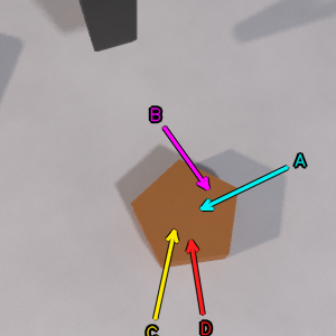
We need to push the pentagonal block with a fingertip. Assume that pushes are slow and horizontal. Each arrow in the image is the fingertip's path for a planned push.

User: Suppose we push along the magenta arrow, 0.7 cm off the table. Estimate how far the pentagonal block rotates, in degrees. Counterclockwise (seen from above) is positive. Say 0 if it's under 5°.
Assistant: -25
